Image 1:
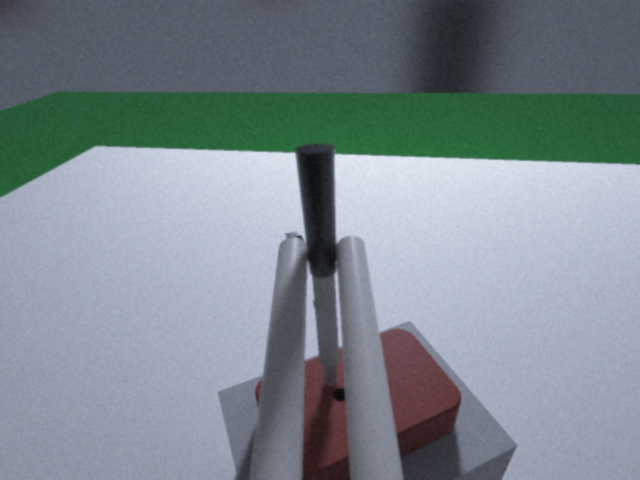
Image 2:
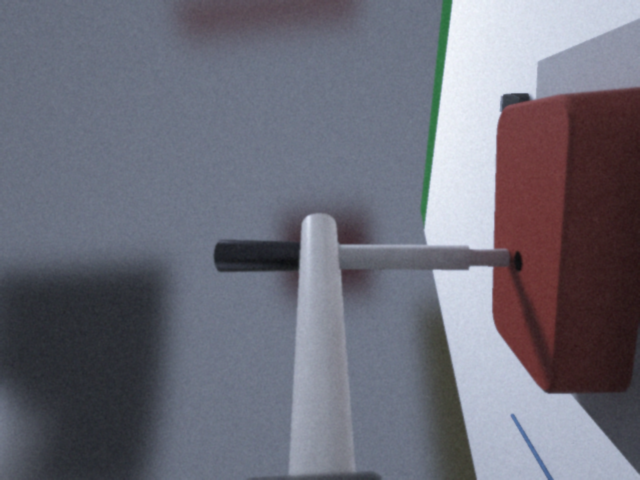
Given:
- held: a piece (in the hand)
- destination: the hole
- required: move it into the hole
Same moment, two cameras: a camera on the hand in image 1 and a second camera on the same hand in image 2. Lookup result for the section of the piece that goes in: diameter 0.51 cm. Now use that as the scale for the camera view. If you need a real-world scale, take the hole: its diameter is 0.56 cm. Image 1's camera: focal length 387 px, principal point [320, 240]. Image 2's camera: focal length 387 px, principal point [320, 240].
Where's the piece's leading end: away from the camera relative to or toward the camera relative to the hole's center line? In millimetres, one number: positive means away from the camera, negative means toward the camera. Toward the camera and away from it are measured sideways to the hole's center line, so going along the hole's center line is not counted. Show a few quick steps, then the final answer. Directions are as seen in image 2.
Image 2: tip at [507, 258], hole at [518, 261]
Image 1: tip at [330, 381], hole at [340, 394]
Let g be the gap along the axis, d the offset away from image 2's camera, and s the offset downward in image 2
s ≈ -1.1 mm
In image 2 it looks 2.7 mm out along the axis: 0.93 g + 0.36 d = 2.7
In image 1 it looks -3.6 mm across the axis (right is positive): -0.68 d - 0.73 s = -3.6
Solving: g = 0.4 mm, d = 6.5 mm
Final answer: +6.5
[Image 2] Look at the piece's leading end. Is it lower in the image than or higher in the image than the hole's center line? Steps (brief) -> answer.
Tip at [507, 258], hole at [518, 261]
Gap along the axis ≈ 0.5 mm
Pushed straight in, it lands at [508, 258]
Its miss has a component of 4.0 px up in the image
Scale that way ≈ 3.62 px/mm
Offset = 4.0 / 3.62 = 1.1 mm
Final answer: higher
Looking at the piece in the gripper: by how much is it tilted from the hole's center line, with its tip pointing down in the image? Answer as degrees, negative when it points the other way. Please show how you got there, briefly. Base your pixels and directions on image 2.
Tip at [507, 258]
50 mm back along its center line: [334, 256]
If it were straight, that would be at [332, 267]
The difference has a component of 10.9 px up in the image
At about 3.28 px/mm, that's 10.9 / 3.28 = 3.3 mm
Its rear end leans asin(3.3 / 50) = 4° that way, so its tip points down in the image
Final answer: +4
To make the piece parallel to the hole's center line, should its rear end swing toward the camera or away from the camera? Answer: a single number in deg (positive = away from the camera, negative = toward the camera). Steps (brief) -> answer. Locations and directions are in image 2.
If it were straight, the piece would be seen about 70° from end-on
It's seen about 76° from end-on
Its rear end leans 76 - 70 = 6° away from the camera, so its tip points toward the camera
Final answer: -6
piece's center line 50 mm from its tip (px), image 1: [322, 267]
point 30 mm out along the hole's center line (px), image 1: [339, 338]
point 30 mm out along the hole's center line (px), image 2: [404, 267]
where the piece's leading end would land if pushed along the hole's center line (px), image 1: [330, 381]
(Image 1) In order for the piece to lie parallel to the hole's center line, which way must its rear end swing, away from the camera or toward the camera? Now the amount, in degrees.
toward, 7°
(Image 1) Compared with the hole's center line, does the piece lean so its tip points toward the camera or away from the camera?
toward
